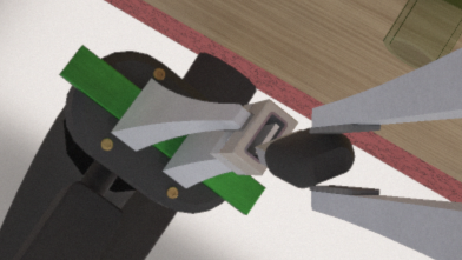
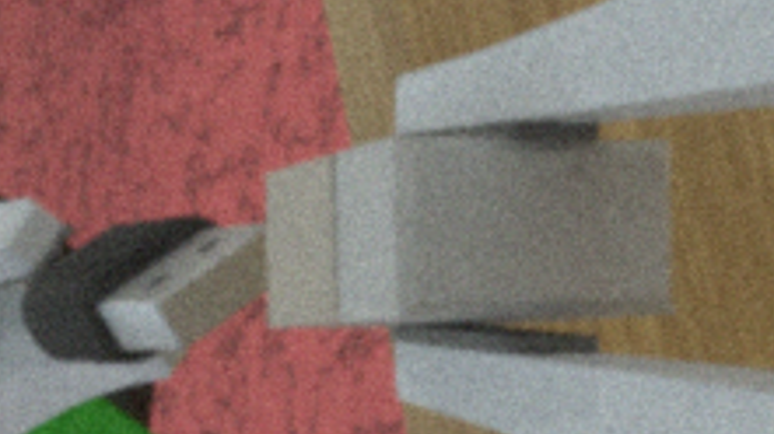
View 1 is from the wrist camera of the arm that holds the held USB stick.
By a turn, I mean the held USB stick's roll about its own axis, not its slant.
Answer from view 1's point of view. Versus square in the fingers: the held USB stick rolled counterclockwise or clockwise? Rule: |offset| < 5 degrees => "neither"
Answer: Counterclockwise
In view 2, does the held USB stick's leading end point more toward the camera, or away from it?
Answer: Toward
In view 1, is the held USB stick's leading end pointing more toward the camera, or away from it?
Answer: Away
